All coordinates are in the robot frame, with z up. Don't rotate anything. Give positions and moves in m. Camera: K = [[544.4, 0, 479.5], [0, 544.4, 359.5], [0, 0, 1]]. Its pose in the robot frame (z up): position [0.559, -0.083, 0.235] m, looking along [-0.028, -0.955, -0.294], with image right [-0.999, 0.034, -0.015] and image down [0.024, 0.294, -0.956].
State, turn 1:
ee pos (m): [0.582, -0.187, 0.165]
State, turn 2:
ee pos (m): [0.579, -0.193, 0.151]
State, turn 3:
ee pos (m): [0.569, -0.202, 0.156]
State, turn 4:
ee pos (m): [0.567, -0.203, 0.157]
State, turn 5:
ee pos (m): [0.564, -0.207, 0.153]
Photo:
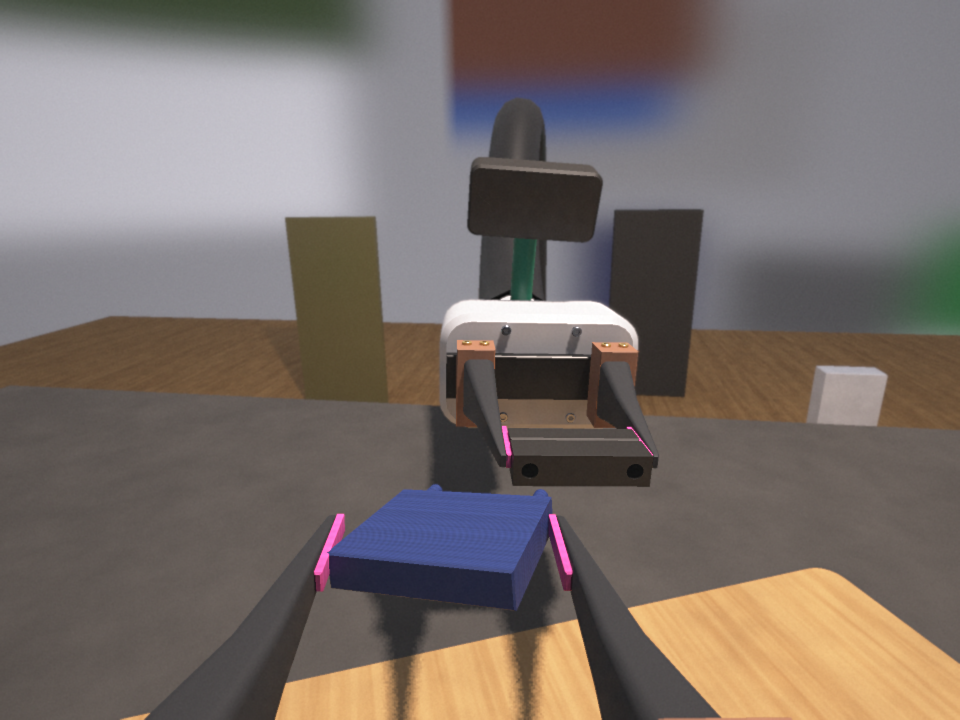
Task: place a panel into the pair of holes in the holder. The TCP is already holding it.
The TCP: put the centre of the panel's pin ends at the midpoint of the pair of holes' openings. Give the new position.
[0.534, -0.213, 0.156]
